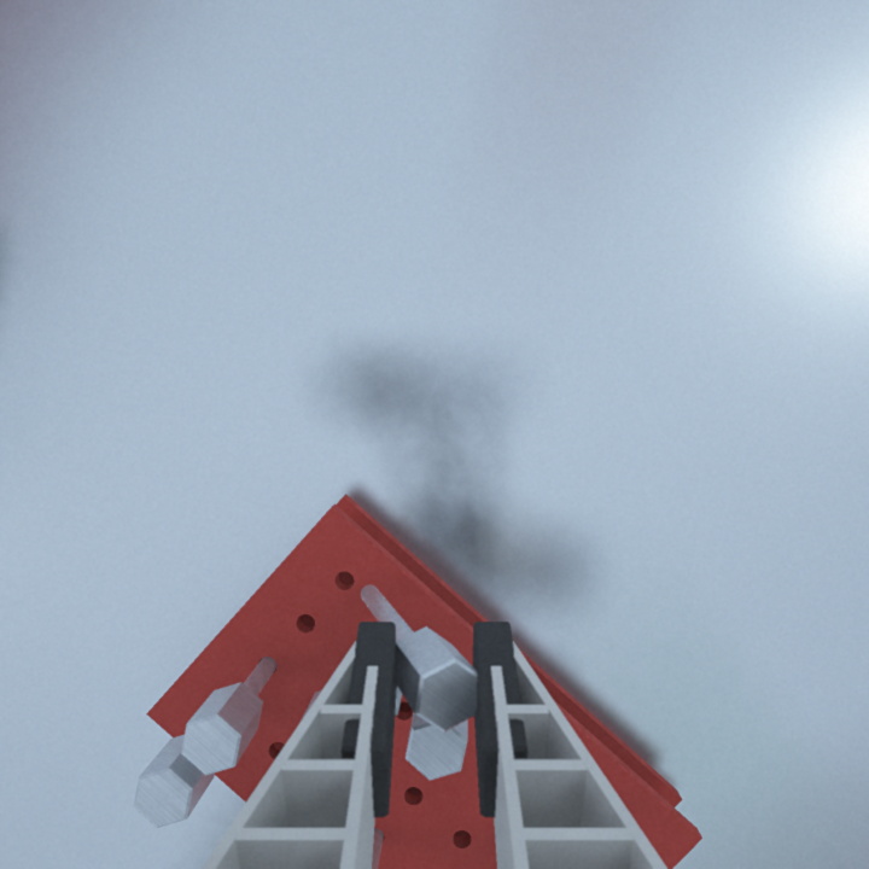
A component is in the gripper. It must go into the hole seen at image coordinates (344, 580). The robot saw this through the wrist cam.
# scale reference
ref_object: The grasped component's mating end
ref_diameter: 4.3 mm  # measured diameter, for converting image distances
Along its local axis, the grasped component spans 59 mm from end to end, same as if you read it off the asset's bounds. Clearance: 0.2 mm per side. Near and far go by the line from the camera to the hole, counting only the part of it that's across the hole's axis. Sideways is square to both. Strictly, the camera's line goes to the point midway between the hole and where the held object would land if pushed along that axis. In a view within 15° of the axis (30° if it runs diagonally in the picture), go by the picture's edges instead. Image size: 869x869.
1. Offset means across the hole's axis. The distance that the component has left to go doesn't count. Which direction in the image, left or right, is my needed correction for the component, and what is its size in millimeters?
Left, 6.7 mm
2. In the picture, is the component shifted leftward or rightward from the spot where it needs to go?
It's shifted rightward.
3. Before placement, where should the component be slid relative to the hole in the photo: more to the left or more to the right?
It should be slid more to the left.
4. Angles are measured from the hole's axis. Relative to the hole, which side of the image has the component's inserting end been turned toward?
Left
